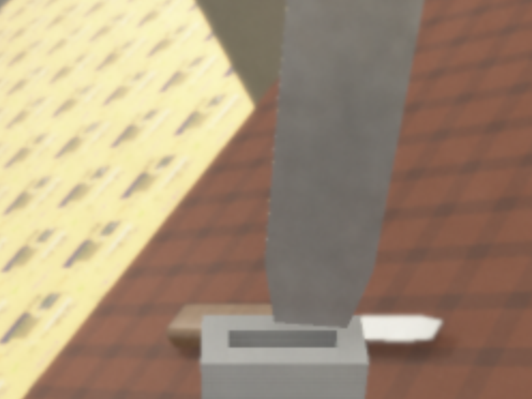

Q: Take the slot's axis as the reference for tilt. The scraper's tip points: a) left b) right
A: a
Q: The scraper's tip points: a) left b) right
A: a
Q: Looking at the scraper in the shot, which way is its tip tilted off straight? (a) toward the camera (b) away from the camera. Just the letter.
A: b
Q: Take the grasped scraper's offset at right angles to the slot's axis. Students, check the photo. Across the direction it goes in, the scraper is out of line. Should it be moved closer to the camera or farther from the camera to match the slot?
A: Farther
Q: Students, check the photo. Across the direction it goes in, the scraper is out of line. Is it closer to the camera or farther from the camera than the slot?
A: Closer
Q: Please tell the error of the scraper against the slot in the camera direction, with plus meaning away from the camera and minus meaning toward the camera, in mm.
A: -1.9 mm
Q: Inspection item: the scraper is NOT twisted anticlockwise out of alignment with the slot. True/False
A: True
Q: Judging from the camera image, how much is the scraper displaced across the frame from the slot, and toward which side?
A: 2.7 mm toward the right
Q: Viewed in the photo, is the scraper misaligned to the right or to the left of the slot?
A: Right
